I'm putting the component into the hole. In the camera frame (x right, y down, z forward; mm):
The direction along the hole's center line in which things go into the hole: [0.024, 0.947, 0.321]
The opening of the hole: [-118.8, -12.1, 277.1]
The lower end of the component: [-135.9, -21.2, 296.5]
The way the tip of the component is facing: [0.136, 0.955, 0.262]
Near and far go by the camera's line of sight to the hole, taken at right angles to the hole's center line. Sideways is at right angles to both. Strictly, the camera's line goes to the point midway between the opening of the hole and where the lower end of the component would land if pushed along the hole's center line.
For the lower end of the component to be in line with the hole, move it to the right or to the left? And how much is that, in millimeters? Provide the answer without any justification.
Right, 6.4 mm

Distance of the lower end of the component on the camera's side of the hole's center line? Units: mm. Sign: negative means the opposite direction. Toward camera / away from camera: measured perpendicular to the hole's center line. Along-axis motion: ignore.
-26.5

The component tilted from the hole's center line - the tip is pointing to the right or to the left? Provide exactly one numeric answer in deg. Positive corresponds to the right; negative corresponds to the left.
4

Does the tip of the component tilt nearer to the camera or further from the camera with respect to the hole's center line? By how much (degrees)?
Nearer, 6°
